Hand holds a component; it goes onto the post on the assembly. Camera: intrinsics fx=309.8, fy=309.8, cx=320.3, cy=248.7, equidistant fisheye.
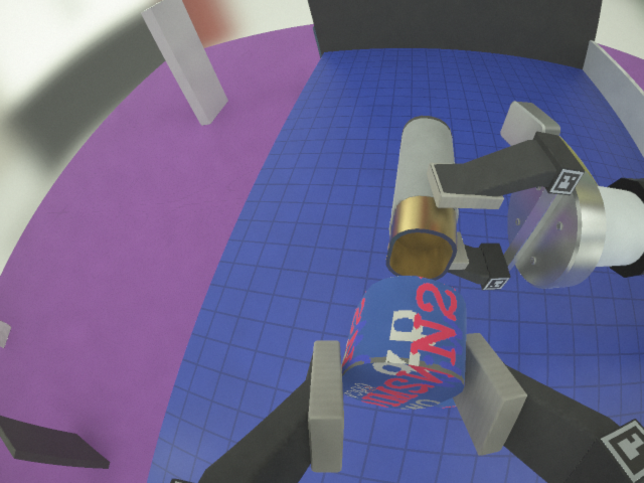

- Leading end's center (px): [406, 315]
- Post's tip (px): [420, 258]
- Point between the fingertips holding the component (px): [398, 367]
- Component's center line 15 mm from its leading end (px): [402, 351]
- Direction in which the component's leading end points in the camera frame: [0.26, -0.72, 0.64]
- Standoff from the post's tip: 42.3 mm
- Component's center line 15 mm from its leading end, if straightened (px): [401, 353]
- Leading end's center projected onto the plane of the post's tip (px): [416, 229]
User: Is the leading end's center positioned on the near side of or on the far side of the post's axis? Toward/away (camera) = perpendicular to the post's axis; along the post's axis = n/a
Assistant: Near side
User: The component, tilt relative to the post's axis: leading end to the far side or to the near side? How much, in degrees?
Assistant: 5.8° to the far side
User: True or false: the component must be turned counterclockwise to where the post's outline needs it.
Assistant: True
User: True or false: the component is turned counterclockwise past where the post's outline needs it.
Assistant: False
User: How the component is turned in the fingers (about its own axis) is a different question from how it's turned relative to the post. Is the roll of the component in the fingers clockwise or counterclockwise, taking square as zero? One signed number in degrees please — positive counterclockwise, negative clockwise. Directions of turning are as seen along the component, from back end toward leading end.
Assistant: -11.6
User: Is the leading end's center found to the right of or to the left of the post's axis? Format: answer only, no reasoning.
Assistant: Left
